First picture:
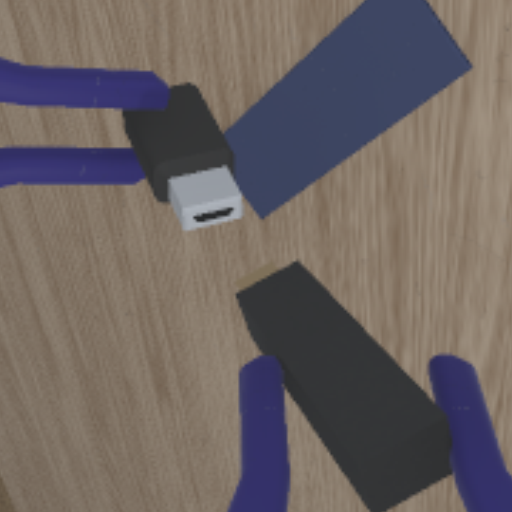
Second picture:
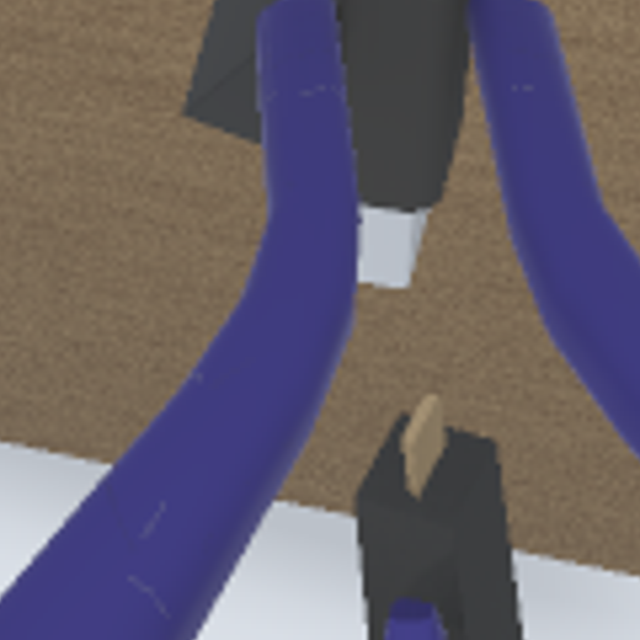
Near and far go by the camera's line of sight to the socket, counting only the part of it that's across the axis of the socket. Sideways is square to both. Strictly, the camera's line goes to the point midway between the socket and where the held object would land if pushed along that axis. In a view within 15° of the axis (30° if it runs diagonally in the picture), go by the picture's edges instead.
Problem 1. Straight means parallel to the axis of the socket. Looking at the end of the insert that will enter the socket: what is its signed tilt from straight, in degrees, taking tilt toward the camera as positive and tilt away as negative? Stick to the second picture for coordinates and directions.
5°
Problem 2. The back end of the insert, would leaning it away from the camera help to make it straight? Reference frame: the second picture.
No
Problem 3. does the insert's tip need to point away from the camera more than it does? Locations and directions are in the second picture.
yes
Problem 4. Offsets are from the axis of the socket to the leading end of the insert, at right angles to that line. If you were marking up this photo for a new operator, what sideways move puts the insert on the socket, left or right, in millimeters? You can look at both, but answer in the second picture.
Left, 3 mm
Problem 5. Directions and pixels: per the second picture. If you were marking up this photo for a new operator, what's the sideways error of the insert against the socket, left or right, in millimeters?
Right, 3 mm
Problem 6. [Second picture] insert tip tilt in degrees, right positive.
-8
